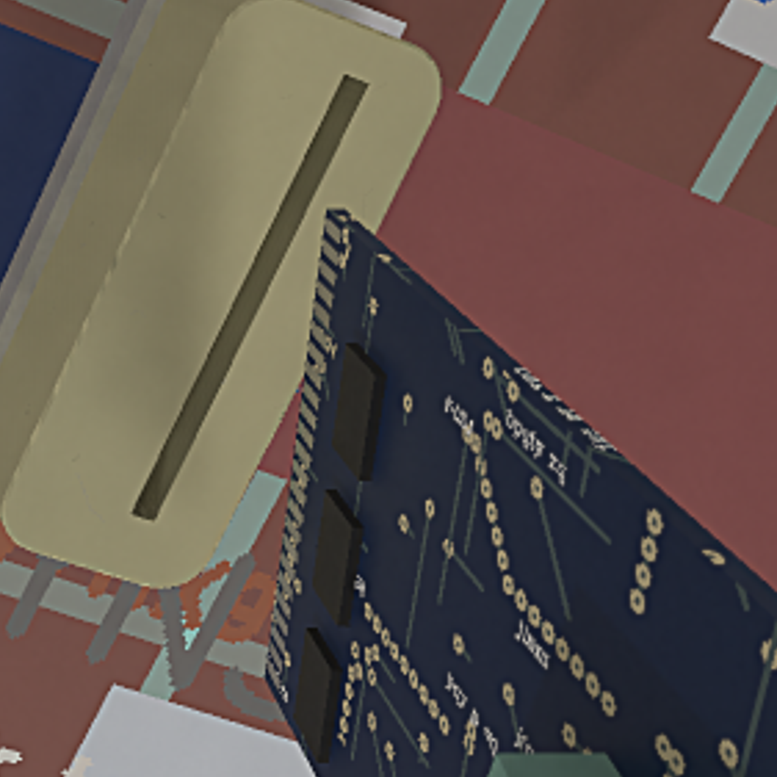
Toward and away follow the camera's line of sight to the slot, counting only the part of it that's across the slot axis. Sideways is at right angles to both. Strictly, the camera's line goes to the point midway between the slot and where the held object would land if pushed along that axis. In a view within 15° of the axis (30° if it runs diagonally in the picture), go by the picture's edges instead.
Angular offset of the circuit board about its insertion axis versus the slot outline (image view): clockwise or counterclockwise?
counterclockwise

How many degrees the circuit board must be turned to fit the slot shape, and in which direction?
21° clockwise

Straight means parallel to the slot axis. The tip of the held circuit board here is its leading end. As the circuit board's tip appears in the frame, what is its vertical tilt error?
Tip tilted up

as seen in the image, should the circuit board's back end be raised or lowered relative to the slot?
it should be raised.

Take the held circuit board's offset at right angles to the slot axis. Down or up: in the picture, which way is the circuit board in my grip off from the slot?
down

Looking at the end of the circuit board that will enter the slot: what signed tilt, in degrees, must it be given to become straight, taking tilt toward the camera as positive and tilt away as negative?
3°
